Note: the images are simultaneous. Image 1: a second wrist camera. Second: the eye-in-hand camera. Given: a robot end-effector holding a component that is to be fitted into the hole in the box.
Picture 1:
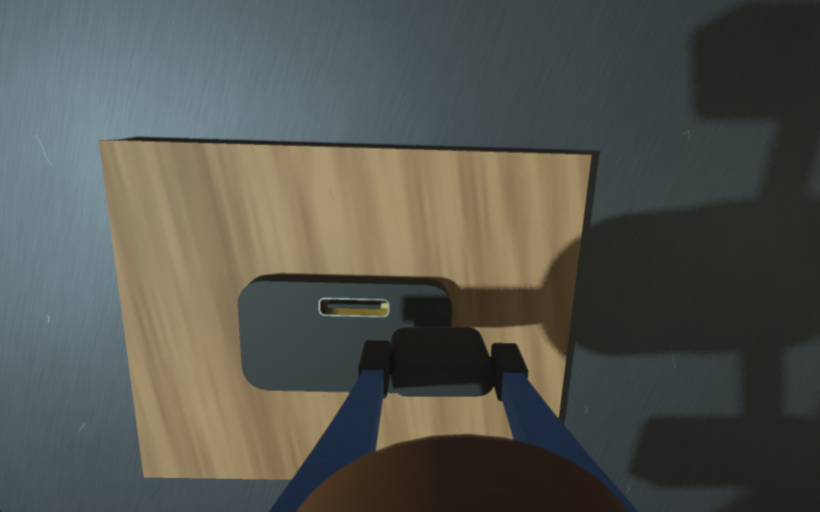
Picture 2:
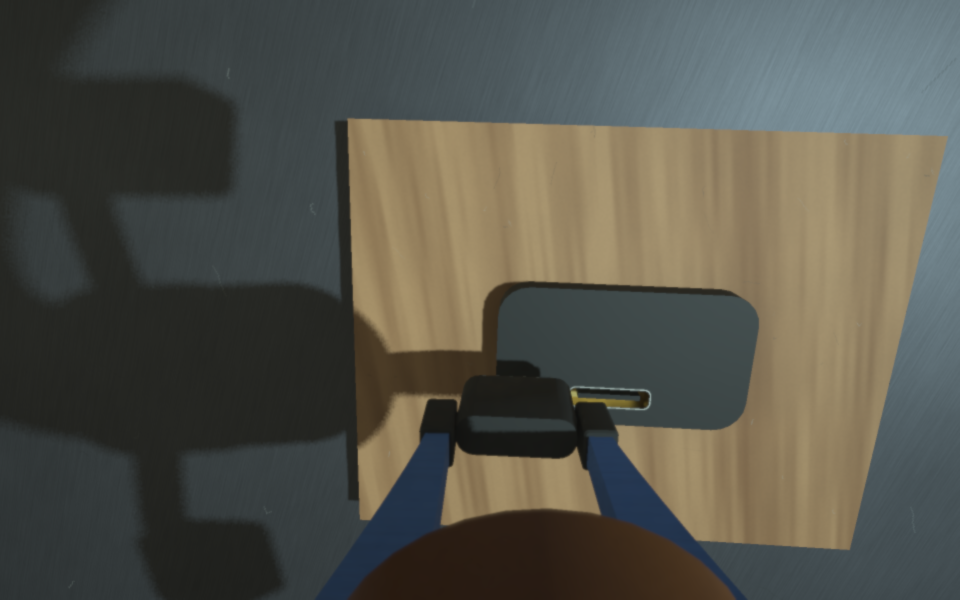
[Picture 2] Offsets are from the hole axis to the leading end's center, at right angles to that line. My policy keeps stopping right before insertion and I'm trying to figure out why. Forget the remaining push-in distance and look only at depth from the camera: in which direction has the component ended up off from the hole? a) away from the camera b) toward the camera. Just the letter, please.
b

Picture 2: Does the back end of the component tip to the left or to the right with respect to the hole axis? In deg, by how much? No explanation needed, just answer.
Left, 1°

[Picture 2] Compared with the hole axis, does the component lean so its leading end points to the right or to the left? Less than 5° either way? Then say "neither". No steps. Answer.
neither
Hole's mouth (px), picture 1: (354, 307)
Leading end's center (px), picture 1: (435, 333)
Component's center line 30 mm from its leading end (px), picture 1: (443, 377)
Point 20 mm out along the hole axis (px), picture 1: (347, 330)
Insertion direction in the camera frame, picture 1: [-0.01, -0.26, 0.97]
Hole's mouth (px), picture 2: (609, 398)
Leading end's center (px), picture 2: (516, 384)
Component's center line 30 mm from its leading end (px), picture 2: (516, 435)
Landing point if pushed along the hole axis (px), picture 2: (516, 374)
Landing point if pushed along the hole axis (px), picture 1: (433, 325)

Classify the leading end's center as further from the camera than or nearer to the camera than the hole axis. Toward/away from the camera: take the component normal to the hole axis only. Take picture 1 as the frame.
Further
